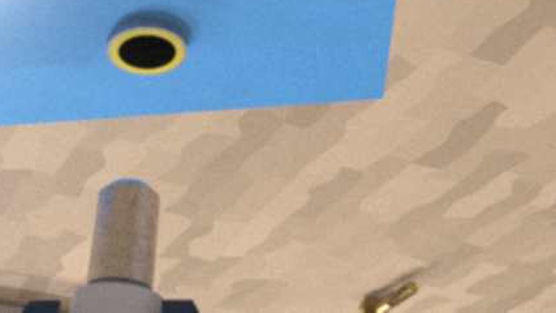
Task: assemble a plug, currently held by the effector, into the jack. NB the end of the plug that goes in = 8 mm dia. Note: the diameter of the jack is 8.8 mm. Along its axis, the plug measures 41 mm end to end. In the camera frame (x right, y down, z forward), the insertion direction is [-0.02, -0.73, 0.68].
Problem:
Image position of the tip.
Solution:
(130, 188)
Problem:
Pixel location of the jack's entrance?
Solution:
(147, 52)
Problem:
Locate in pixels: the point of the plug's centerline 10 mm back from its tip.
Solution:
(122, 265)
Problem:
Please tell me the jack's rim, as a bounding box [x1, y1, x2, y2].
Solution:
[117, 34, 176, 69]
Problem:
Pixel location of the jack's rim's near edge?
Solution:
(147, 34)
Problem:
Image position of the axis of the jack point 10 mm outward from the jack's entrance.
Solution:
(146, 109)
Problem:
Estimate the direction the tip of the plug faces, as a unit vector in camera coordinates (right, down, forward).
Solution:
[0.06, -0.75, 0.65]
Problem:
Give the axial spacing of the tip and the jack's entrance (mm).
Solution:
23
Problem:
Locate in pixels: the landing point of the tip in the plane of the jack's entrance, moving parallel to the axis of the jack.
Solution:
(134, 45)
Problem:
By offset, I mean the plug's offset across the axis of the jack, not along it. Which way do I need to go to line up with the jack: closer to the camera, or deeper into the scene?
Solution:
Deeper into the scene.
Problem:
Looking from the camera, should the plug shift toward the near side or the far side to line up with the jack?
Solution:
Far side
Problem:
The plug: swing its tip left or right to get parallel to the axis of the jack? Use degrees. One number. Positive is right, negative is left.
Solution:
-4
